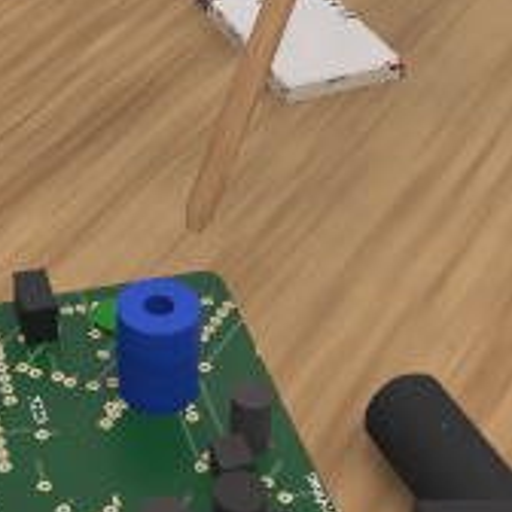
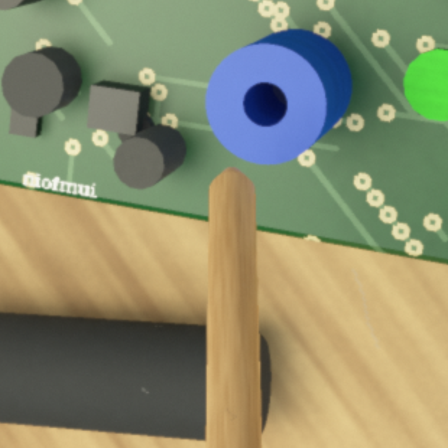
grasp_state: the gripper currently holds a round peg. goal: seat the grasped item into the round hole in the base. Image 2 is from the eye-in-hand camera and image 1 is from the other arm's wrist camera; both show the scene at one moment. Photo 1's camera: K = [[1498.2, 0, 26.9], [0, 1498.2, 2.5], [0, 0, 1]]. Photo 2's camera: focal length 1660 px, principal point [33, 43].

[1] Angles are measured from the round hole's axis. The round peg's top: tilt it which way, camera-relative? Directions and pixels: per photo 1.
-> Toward the camera.
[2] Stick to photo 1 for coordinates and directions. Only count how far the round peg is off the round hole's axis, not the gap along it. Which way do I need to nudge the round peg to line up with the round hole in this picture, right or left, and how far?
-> Left, 4 mm
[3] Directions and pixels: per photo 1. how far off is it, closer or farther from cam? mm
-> farther, 1 mm
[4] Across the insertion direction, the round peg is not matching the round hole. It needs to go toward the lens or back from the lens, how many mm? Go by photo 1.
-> Toward the lens, 1 mm.
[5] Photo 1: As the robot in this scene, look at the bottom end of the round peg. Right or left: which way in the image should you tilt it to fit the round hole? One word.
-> right
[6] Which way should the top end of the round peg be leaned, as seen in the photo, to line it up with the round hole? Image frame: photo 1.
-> Left
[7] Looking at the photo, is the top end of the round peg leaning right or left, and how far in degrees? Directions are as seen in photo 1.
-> Right, 19°
